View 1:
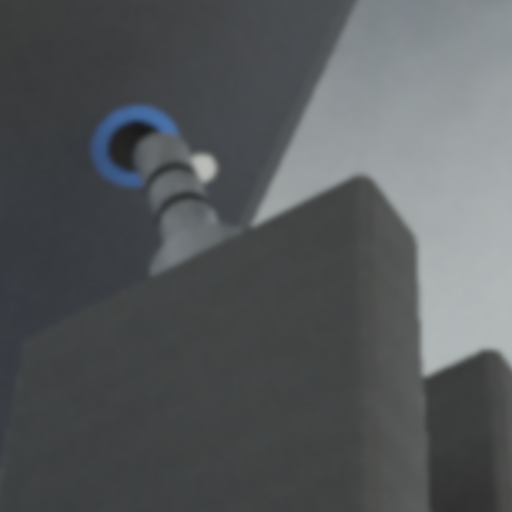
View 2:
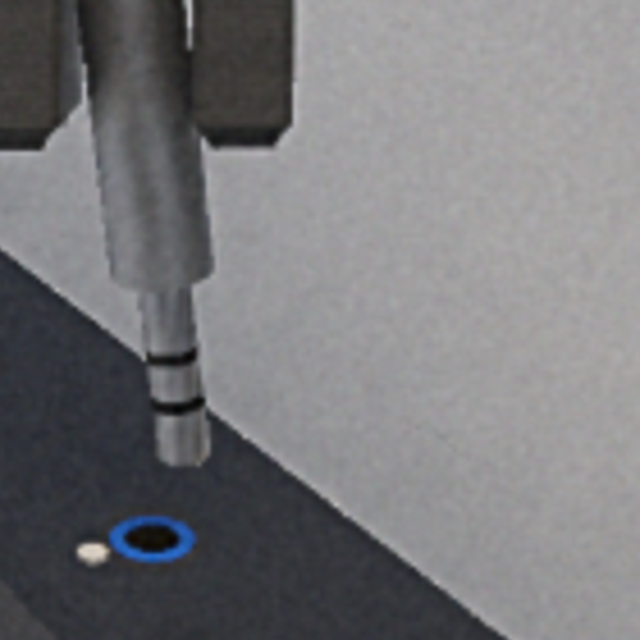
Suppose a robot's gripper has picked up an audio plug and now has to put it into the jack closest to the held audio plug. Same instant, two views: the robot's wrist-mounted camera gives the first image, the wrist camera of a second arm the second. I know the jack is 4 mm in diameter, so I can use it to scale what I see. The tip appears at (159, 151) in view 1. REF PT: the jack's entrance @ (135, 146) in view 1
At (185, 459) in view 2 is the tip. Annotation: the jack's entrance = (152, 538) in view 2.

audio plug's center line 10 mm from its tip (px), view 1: (192, 235)
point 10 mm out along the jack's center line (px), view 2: (151, 414)
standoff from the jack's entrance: 7.6 mm
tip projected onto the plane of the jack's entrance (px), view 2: (185, 554)
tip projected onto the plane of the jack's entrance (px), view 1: (139, 105)

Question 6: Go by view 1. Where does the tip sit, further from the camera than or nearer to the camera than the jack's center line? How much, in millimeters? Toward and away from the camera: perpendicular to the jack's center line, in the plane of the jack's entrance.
2.7 mm nearer

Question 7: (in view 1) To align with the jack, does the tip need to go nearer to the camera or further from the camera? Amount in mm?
2.7 mm further

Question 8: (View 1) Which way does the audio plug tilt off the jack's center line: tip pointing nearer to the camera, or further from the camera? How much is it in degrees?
6° nearer

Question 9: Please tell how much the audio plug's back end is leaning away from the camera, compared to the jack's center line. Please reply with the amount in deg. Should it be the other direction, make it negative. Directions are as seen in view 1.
6
